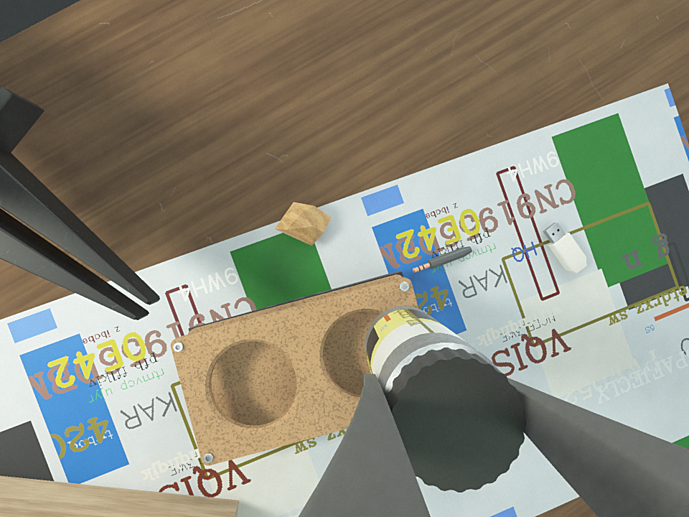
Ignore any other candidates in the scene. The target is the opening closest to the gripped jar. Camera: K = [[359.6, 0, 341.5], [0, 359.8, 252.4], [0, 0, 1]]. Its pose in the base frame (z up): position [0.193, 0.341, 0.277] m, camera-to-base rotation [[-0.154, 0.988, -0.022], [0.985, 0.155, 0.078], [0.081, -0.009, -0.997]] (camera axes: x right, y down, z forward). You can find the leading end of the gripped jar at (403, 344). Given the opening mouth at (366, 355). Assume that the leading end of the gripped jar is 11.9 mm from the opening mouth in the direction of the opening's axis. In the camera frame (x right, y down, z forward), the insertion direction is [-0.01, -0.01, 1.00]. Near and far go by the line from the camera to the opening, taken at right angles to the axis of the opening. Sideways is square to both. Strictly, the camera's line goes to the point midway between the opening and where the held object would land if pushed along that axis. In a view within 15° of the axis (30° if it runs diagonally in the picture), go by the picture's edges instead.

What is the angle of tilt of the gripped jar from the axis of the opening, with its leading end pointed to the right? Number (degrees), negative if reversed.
0

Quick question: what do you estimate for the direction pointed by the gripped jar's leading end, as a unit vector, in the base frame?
[-0.03, 0.07, -1.00]

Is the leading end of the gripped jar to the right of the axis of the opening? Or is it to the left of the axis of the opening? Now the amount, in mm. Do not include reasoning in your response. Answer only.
24.4 mm right

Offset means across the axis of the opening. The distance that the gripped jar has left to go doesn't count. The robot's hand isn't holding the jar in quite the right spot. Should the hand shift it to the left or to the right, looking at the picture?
It should shift it to the left.

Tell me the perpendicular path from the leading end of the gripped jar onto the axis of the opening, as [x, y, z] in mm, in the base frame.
[14.0, -20.0, -1.8]

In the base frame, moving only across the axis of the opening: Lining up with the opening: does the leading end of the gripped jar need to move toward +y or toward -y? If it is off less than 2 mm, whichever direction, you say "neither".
-y
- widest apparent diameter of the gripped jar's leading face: 71 px
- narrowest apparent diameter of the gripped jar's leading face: 70 px
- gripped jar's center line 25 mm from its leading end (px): (411, 355)
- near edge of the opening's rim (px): (348, 315)
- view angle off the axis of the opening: 17 deg
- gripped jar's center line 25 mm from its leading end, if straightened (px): (411, 355)
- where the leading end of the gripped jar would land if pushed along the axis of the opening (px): (399, 339)
